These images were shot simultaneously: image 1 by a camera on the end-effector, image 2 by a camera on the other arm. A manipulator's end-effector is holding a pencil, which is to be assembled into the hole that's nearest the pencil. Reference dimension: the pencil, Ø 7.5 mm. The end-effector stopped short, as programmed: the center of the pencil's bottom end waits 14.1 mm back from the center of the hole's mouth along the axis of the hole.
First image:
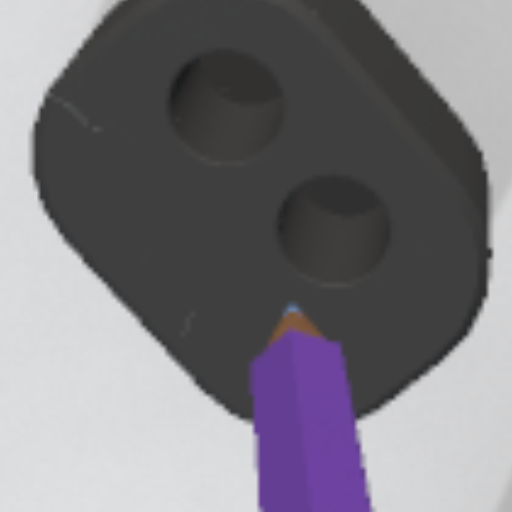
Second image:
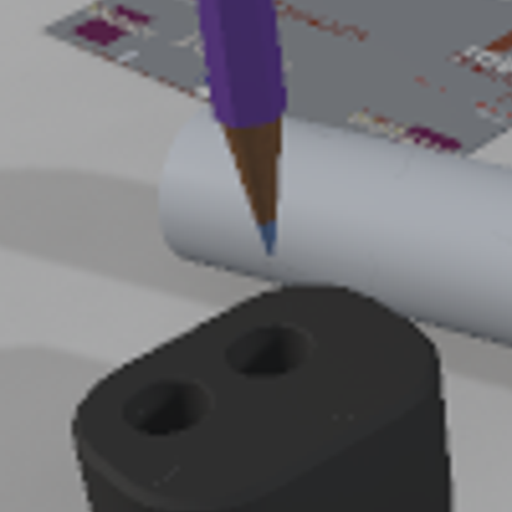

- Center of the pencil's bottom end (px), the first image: x=292, y=309
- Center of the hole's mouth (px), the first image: x=334, y=231
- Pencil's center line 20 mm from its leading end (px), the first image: x=303, y=398
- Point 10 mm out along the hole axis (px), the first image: x=326, y=268
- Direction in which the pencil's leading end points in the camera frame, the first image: [-0.07, -0.37, 0.93]
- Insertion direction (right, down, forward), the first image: [0.05, -0.38, 0.92]
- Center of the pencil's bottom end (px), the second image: x=271, y=253
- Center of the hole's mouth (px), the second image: x=269, y=349
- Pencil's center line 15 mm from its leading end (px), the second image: x=252, y=121
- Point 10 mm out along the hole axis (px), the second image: x=257, y=273
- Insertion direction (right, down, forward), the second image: [0.04, 0.77, 0.64]
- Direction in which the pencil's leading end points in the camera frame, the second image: [0.06, 0.84, 0.55]
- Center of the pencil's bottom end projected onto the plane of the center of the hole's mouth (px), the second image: x=287, y=361
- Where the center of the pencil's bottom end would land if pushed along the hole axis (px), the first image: x=305, y=255
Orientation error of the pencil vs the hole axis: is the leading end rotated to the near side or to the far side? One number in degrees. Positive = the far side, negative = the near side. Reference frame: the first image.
+2.3
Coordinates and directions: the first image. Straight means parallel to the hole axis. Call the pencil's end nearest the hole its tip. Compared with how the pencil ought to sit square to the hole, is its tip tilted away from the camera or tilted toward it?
Away from the camera
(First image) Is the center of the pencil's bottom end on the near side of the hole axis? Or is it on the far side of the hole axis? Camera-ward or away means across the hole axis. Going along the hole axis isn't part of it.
Far side
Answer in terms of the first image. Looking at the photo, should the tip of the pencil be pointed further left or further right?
It should be pointed further right.
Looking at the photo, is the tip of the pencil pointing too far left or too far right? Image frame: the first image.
It's pointing too far left.
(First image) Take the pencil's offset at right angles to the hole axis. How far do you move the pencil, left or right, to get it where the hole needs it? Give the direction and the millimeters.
1.9 mm right
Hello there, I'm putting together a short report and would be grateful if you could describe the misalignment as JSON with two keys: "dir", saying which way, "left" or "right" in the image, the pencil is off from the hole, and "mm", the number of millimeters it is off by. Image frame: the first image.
{"dir": "left", "mm": 1.9}
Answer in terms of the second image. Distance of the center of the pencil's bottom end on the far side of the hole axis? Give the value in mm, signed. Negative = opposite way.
-2.7
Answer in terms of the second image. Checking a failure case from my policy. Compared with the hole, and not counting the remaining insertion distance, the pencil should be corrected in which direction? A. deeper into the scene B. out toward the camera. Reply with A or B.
A
